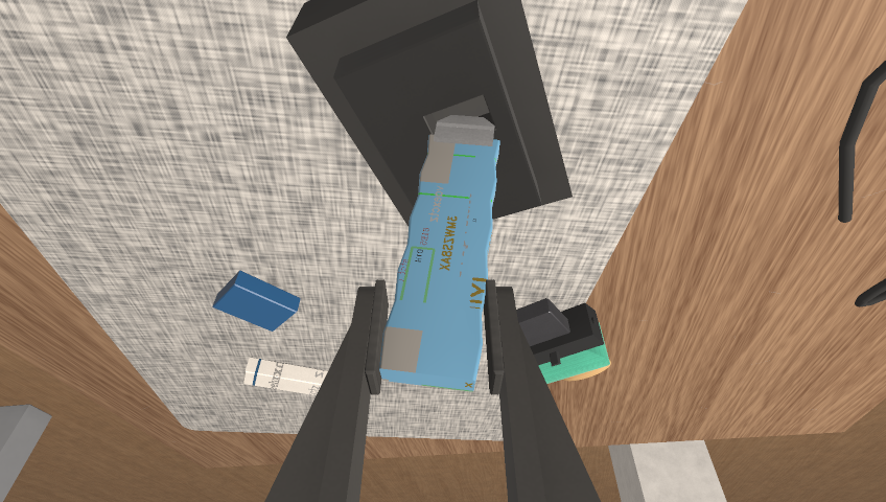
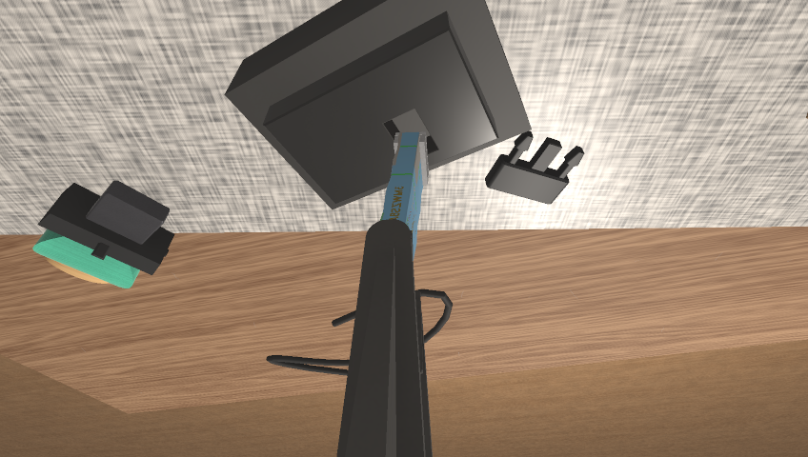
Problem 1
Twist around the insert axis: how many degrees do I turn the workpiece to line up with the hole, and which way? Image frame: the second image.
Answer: 22°, counterclockwise
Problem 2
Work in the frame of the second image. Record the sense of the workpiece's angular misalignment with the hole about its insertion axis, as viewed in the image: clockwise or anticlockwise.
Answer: clockwise
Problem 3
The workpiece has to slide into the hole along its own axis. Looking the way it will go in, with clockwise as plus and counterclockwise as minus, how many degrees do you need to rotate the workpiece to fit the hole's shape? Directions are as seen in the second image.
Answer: -22°
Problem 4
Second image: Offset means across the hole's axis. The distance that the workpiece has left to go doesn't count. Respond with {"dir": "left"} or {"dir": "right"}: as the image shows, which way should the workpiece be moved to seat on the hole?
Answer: {"dir": "left"}
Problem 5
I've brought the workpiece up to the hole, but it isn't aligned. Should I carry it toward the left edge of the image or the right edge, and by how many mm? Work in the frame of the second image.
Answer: The left edge, 1.0 mm
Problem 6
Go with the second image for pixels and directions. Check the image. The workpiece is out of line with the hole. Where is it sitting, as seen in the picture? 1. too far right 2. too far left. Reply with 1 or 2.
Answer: 1
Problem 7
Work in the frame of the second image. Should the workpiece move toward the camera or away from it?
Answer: toward
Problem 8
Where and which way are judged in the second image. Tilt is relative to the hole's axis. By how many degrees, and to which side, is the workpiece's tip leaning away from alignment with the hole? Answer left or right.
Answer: 6 degrees, right
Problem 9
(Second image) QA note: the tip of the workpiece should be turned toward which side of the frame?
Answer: Left
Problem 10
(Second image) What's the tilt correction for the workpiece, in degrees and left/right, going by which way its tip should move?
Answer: 6° left
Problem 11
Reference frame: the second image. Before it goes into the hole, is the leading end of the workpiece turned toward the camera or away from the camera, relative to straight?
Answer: away
